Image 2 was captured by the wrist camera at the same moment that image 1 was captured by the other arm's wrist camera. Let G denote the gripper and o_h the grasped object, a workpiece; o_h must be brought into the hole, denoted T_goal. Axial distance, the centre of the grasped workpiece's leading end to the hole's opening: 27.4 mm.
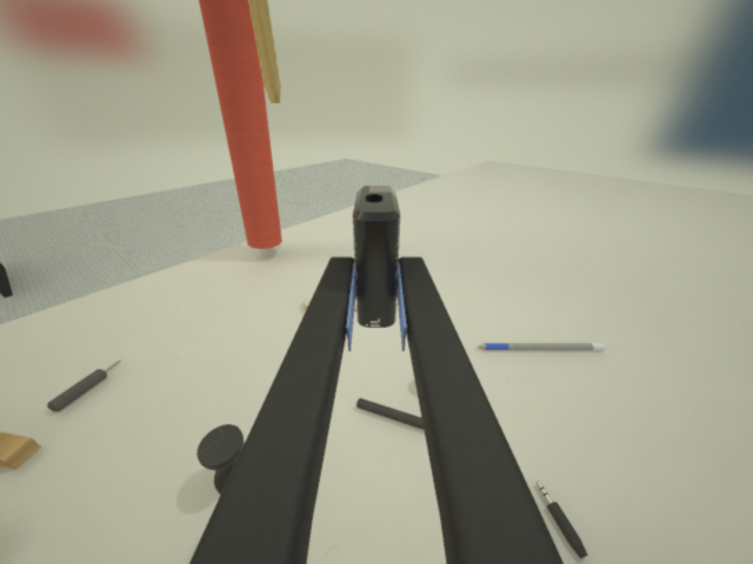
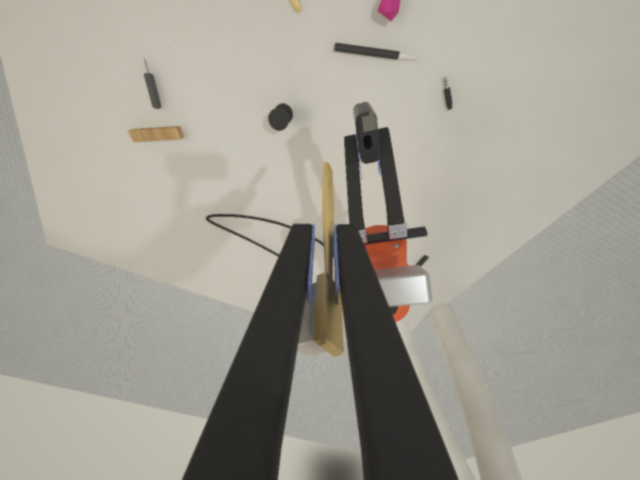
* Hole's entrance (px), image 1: (374, 198)
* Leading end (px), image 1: (275, 102)
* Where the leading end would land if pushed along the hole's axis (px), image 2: (329, 151)

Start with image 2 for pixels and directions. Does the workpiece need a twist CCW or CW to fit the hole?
It needs an 18° twist CW.
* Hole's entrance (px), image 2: (367, 142)
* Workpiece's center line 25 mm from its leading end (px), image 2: (327, 185)

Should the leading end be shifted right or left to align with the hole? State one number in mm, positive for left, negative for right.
-27.7

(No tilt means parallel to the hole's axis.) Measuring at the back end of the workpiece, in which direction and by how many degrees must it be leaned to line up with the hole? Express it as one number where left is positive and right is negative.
+2°

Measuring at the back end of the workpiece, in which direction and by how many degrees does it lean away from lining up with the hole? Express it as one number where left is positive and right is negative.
-2°

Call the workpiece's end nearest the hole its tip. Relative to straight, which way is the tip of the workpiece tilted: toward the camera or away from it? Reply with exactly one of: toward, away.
toward

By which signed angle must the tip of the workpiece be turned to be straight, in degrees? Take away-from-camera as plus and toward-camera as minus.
+6°
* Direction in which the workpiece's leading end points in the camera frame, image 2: [0.02, -0.69, 0.73]
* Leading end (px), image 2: (327, 165)
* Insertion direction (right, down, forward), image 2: [0.07, -0.60, 0.80]
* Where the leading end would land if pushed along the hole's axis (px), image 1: (290, 198)

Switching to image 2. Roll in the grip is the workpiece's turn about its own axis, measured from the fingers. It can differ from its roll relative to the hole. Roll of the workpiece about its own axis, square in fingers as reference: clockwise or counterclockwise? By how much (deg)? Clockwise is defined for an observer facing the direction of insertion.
31° counterclockwise
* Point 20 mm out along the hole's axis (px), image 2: (370, 151)
